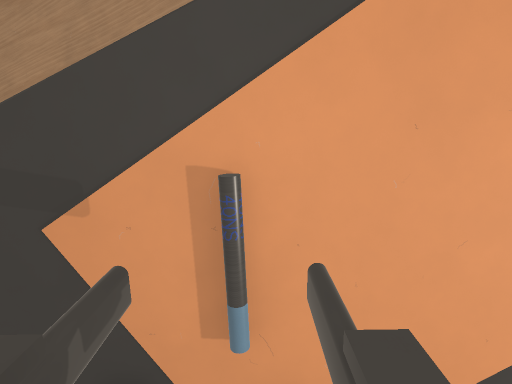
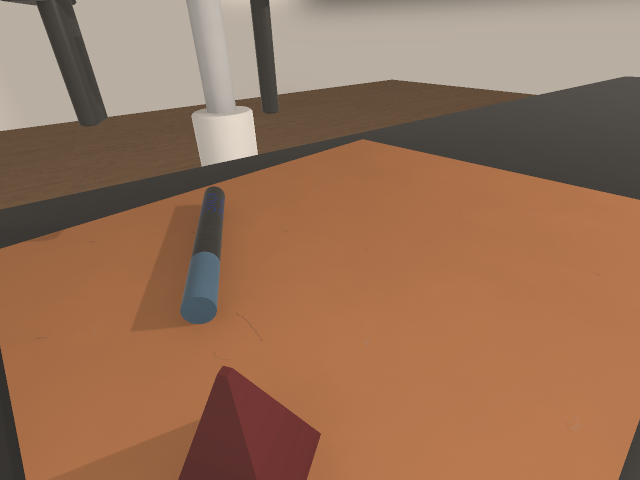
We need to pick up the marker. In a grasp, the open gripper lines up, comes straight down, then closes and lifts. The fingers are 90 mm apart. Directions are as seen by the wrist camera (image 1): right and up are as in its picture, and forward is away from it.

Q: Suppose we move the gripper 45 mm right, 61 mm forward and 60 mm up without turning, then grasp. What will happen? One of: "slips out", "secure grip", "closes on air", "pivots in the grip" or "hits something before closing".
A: hits something before closing

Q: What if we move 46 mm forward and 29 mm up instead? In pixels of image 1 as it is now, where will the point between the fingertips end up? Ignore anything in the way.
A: (226, 220)

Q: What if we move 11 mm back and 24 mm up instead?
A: (215, 241)
